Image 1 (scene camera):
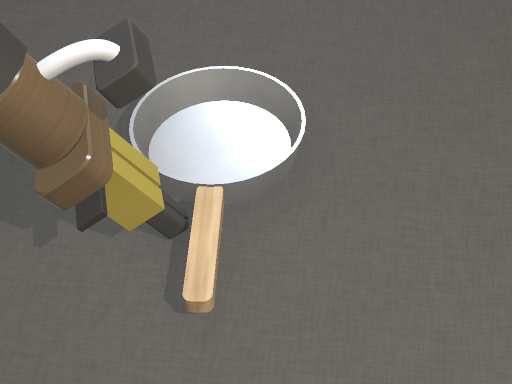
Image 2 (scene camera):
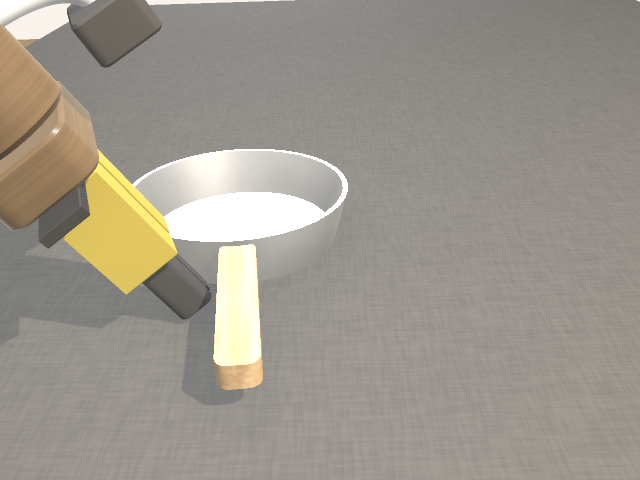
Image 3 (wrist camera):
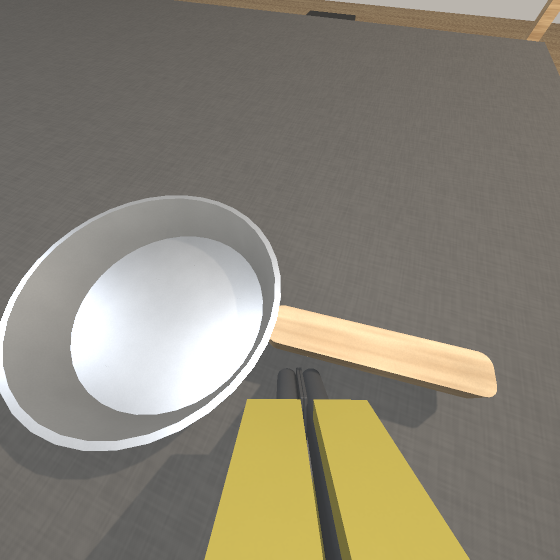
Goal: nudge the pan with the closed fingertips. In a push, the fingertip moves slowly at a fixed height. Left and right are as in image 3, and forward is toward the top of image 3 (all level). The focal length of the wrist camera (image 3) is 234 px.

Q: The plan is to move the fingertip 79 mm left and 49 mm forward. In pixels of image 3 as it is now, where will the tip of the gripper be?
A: (180, 307)

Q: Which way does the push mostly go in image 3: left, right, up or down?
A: left

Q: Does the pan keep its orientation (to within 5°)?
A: Yes.

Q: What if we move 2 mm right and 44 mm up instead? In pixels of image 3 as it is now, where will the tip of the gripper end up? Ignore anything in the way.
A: (310, 377)

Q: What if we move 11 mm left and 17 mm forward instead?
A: (279, 357)

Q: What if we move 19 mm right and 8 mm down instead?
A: (329, 387)

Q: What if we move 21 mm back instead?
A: (300, 430)

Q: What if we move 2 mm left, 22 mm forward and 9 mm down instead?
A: (292, 351)
